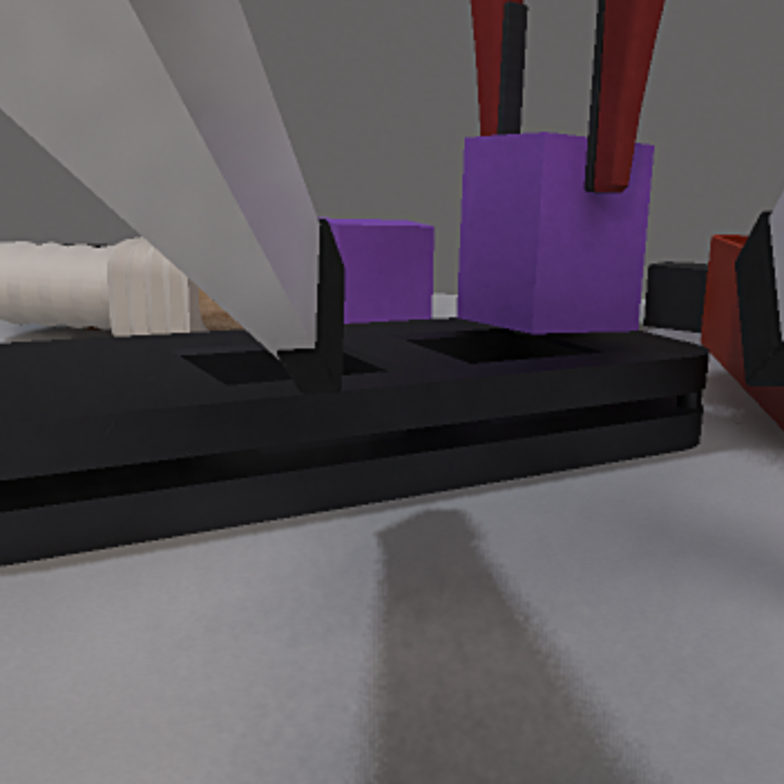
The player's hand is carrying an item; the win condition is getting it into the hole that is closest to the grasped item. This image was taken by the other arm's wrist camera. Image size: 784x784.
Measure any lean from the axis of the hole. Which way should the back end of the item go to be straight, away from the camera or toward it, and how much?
Toward the camera, 3 degrees.
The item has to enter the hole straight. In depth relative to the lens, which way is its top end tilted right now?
Away from the lens
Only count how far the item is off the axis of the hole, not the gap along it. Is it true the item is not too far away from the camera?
No
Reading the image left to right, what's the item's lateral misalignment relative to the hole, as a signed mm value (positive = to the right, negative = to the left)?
+10 mm
